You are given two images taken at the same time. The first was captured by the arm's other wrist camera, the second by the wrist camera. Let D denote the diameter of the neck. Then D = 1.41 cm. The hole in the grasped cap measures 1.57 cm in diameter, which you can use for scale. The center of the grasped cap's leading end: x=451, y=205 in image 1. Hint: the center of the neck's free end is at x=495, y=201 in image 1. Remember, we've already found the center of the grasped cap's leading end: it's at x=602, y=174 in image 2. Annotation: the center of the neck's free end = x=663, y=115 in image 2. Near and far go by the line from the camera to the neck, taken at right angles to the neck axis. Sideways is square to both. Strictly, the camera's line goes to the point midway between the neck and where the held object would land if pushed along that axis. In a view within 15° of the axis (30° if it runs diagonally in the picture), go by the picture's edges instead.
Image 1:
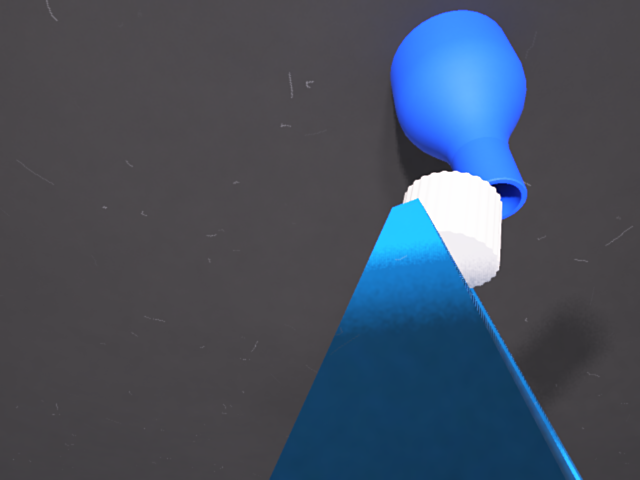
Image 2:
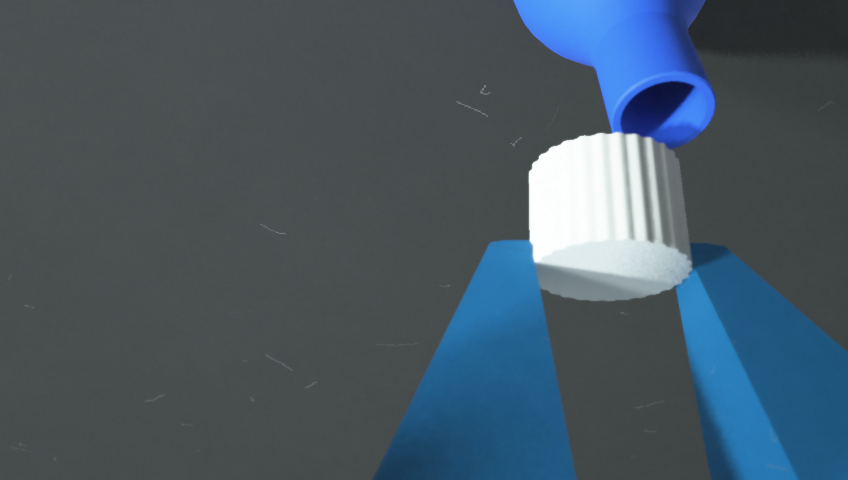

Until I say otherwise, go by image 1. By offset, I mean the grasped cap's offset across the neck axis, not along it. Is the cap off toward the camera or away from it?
toward
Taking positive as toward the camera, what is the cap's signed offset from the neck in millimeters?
+6.2 mm
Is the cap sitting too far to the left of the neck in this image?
Yes
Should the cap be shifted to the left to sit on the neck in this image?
No
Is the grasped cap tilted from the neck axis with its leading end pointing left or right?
Right
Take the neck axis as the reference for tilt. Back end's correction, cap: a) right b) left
a
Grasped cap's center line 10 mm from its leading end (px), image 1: x=446, y=240
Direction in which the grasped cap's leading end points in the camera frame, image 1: [0.26, -0.79, 0.56]
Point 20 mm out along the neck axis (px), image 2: x=699, y=222
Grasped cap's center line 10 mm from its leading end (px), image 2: x=606, y=236
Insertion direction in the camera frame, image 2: [0.02, -0.75, 0.66]
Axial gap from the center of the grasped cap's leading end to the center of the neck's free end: 2.9 mm
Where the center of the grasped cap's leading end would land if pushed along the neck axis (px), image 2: x=599, y=160
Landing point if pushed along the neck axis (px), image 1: x=448, y=196
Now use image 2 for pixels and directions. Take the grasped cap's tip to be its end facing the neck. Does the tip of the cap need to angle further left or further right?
Further left
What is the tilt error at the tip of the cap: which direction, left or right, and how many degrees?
Right, 9°
